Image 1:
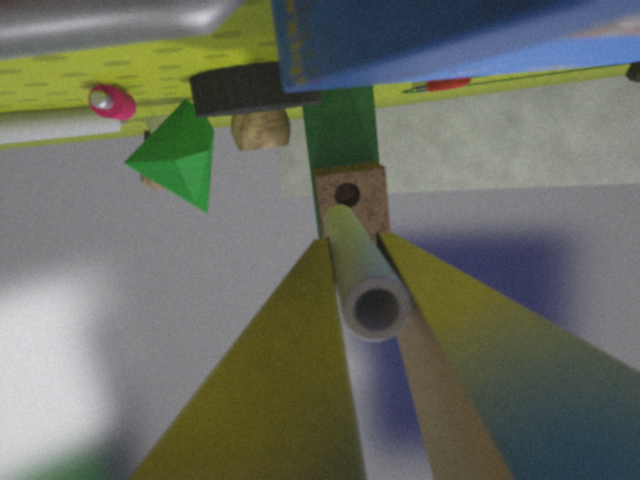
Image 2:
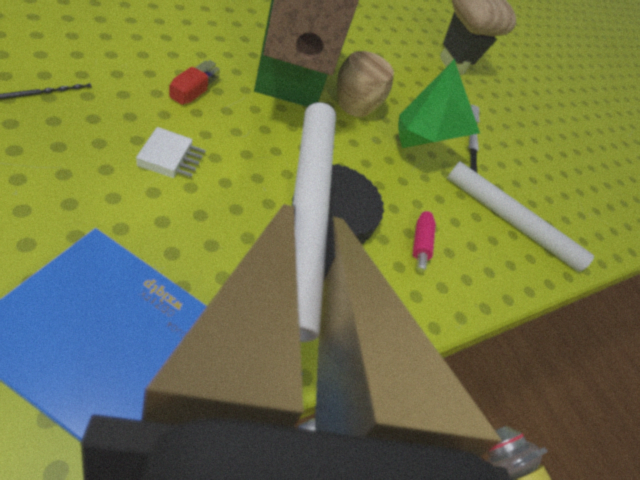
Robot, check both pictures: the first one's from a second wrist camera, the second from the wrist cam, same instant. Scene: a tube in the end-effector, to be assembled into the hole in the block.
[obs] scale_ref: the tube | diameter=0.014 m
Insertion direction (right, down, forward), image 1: [-0.03, -0.26, 0.96]
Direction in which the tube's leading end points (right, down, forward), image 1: [-0.03, -0.22, 0.98]
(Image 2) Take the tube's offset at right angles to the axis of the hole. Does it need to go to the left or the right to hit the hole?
left
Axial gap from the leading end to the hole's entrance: 56.1 mm
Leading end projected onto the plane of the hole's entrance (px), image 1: (332, 198)
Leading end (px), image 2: (320, 115)
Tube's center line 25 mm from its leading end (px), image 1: (344, 231)
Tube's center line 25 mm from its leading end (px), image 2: (316, 154)
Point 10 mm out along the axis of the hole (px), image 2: (308, 56)
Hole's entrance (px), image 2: (309, 45)
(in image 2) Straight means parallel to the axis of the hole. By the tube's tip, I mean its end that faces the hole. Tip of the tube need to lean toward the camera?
No
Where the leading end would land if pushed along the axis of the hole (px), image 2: (326, 49)
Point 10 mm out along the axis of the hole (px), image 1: (349, 198)
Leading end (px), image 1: (339, 220)
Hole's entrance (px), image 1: (347, 195)
